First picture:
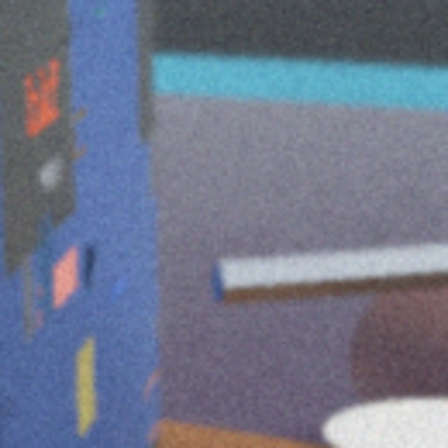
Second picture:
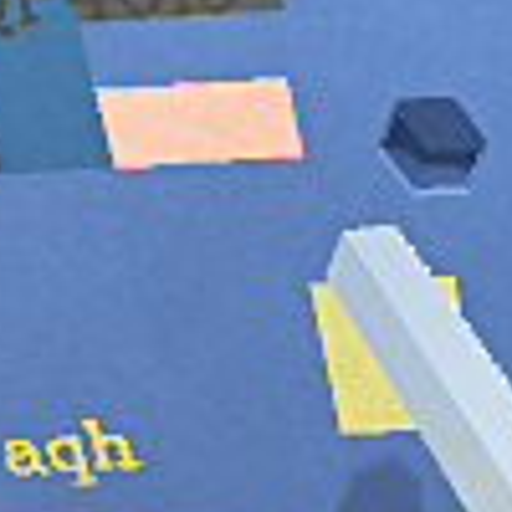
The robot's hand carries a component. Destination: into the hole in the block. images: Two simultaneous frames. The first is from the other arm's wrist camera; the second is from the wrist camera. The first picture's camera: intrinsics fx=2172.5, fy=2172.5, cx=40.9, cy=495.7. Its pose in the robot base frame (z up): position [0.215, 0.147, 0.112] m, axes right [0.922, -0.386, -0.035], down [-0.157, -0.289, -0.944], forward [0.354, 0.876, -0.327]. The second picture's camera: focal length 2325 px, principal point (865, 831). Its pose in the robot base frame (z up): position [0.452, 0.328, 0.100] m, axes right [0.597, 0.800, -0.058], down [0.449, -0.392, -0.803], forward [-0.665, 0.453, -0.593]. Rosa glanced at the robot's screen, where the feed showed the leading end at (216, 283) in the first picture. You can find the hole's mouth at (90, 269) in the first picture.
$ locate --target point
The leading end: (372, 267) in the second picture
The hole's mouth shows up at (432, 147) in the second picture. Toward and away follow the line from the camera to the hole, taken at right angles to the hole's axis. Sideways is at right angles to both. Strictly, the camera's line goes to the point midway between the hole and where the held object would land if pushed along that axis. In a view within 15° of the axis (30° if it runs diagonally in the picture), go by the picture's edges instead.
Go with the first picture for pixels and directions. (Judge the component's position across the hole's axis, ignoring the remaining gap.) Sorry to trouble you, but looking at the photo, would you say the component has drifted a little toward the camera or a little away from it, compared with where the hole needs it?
toward
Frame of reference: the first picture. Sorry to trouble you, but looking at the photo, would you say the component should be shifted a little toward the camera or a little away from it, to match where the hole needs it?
away
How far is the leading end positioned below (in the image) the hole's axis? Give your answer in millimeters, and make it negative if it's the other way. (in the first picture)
1
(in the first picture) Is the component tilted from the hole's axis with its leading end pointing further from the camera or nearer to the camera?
nearer
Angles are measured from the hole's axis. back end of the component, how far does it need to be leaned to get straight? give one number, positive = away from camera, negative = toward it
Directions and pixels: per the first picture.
-21°
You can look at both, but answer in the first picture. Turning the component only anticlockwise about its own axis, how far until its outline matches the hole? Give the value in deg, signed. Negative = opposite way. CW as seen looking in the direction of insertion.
3
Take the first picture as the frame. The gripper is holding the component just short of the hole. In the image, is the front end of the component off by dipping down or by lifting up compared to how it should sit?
down
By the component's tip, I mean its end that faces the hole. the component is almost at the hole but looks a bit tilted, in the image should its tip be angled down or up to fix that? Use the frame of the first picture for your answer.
its tip should be angled up.
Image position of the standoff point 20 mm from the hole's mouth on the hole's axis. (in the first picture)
(250, 272)
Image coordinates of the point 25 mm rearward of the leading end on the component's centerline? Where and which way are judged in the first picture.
(414, 268)
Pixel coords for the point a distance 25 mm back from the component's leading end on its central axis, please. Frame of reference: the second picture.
(488, 442)
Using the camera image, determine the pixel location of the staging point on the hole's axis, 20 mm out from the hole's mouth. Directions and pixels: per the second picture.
(384, 276)
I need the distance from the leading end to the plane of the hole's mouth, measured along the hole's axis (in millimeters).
16 mm
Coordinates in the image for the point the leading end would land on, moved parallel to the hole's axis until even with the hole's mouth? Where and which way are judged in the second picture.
(411, 165)
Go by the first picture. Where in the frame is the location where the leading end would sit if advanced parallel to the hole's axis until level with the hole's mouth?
(88, 281)
